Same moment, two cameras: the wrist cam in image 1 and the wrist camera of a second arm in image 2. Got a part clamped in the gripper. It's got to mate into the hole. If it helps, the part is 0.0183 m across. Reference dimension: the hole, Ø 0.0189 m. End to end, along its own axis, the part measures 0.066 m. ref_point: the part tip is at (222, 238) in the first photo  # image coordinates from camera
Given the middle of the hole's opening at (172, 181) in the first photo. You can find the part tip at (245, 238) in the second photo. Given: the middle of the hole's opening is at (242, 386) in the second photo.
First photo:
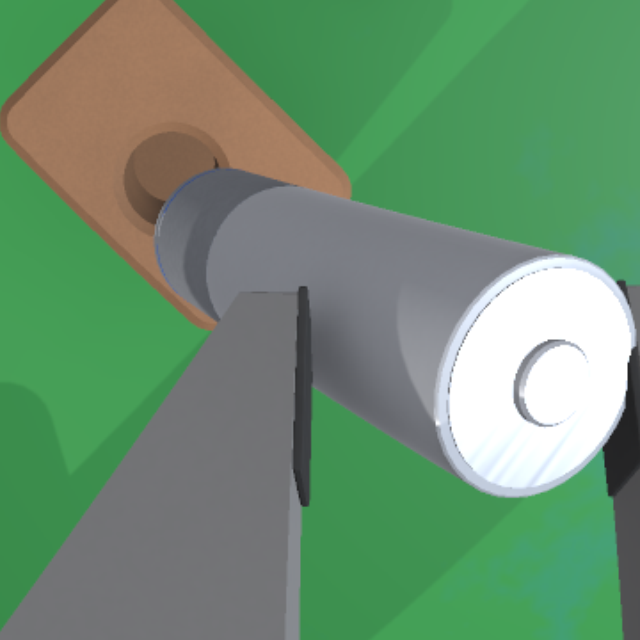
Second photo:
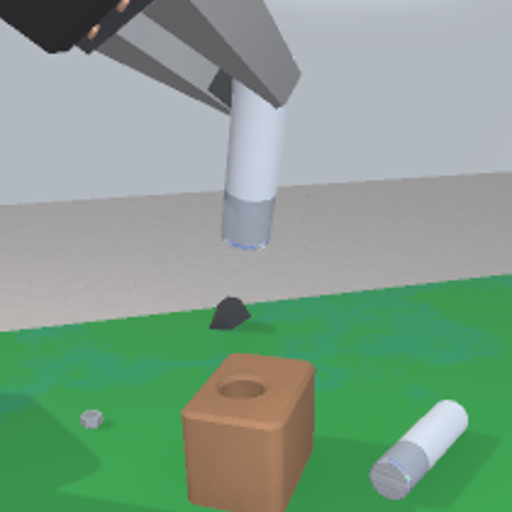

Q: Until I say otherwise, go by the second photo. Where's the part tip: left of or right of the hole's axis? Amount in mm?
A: 3 mm right

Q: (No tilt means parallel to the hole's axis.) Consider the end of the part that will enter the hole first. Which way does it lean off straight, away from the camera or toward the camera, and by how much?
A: Away from the camera, 17°

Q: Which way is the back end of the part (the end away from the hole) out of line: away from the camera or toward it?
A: Toward it

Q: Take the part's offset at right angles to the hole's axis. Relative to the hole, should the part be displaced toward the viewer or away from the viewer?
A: Away from the viewer

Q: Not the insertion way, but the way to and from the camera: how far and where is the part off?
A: 6 mm too close to the camera

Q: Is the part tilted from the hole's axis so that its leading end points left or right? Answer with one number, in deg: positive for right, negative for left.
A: -7
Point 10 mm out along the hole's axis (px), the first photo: (171, 187)
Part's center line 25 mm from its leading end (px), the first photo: (305, 277)
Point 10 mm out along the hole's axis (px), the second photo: (241, 364)
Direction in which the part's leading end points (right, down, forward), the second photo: [-0.13, 0.74, 0.66]
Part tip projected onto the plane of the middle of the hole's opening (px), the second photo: (249, 393)
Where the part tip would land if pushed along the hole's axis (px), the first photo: (208, 183)
